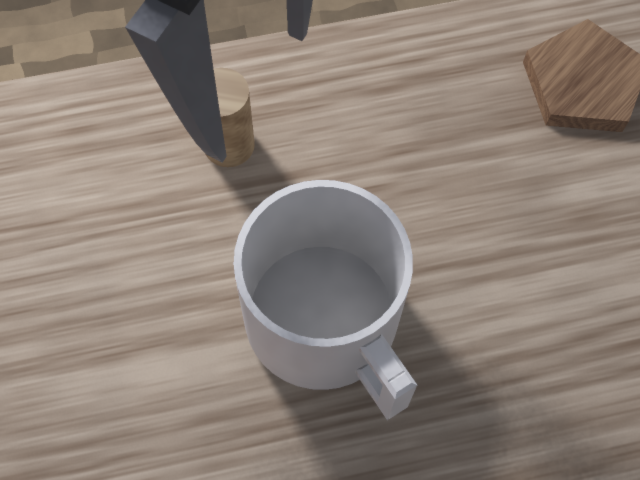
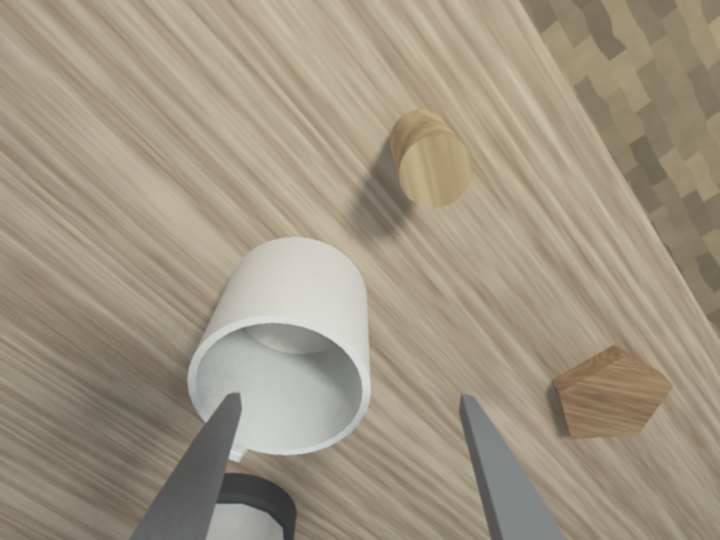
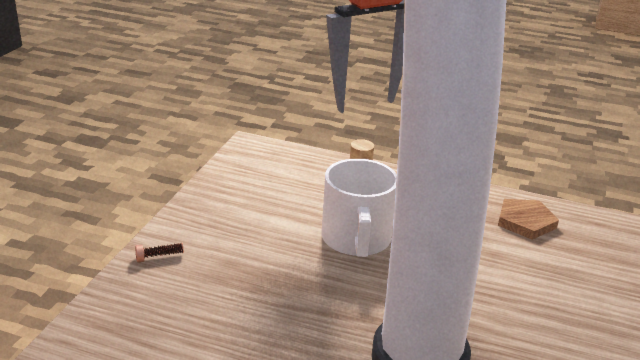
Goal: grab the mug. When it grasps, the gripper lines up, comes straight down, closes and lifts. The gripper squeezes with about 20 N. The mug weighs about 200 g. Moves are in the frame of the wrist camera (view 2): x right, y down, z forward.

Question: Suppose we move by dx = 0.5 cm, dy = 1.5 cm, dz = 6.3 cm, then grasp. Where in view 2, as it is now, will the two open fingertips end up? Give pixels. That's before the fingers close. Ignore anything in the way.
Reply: (289, 395) and (440, 397)

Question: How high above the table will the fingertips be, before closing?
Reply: 8.7 cm

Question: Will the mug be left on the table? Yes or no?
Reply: Yes

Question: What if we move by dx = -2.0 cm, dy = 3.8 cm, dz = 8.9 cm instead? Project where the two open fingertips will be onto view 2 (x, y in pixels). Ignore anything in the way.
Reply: (245, 428) and (378, 429)

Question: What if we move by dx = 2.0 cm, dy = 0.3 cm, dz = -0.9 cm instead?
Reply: (306, 419) and (540, 420)

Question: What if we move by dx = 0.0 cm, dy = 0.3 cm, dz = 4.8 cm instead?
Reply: (271, 373) and (434, 375)

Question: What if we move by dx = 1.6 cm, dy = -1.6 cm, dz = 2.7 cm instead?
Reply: (305, 334) and (488, 336)

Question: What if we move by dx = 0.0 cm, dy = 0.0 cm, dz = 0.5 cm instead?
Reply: (245, 396) and (456, 397)

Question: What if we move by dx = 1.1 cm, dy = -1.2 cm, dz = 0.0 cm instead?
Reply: (279, 358) and (498, 360)

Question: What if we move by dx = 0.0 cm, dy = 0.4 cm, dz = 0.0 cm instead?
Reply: (241, 415) and (459, 416)
